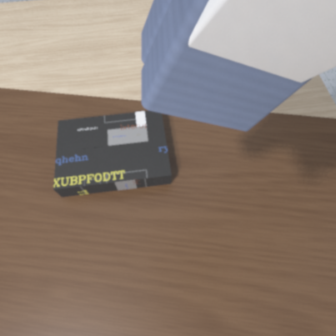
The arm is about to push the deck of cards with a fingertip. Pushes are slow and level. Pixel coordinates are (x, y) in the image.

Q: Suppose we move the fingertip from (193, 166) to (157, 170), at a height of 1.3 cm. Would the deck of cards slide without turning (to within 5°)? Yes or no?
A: No
